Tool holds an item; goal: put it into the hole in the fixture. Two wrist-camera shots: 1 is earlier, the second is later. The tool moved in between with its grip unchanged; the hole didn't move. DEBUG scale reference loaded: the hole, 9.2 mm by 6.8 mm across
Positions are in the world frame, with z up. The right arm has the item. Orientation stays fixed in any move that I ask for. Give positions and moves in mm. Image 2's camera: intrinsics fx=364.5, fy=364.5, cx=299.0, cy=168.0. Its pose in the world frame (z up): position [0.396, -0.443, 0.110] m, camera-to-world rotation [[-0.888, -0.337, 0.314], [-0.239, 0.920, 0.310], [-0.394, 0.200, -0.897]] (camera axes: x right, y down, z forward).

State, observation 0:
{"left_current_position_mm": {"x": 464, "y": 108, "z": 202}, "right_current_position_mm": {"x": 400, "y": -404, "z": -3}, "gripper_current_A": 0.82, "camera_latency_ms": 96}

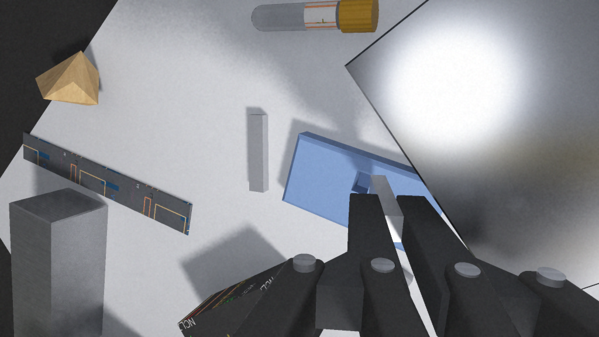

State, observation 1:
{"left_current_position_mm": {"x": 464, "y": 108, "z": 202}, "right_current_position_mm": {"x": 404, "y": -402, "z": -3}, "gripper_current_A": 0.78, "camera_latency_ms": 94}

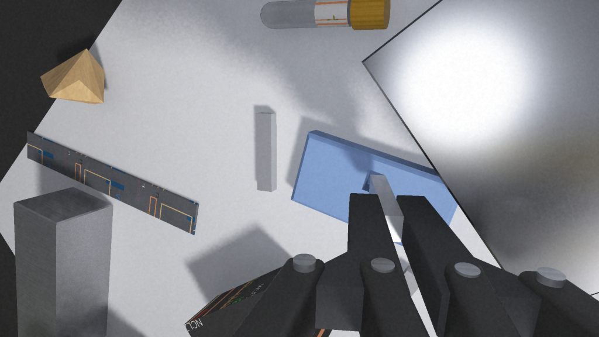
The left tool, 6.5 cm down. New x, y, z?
{"x": 464, "y": 108, "z": 137}
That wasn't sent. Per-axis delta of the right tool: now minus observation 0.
{"x": 4, "y": 2, "z": 0}
